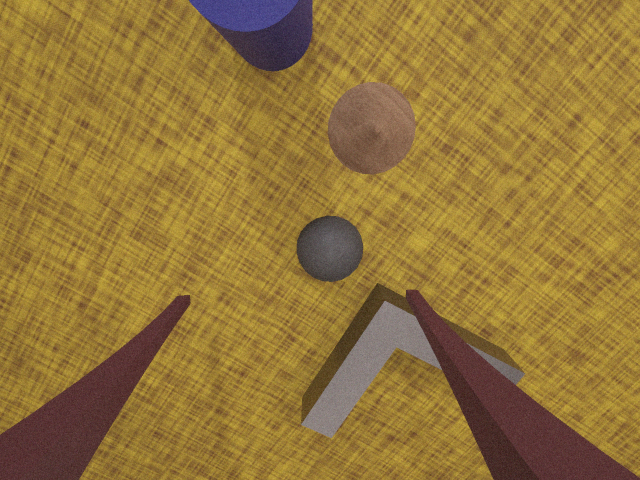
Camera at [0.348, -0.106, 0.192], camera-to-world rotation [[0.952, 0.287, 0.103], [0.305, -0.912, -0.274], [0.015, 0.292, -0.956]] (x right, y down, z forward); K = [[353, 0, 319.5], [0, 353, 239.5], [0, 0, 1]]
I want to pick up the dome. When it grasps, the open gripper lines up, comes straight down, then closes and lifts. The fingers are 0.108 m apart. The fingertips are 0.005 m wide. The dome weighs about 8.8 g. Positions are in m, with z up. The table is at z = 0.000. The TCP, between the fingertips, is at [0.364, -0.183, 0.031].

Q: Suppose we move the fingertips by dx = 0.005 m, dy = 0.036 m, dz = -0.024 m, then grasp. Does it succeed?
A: No

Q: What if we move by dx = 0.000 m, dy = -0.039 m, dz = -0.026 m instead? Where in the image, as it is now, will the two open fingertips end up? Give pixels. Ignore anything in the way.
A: [191, 336] and [371, 331]

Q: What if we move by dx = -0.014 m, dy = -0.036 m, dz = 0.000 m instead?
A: [150, 350] and [356, 345]

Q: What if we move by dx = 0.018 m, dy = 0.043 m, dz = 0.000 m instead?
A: [247, 230] and [475, 225]

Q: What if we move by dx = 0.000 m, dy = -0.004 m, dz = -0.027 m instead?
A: [204, 283] and [391, 278]

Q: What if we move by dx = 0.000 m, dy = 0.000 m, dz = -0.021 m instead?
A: [202, 281] and [396, 277]

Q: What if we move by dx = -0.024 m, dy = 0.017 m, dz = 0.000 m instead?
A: [147, 253] and [372, 248]
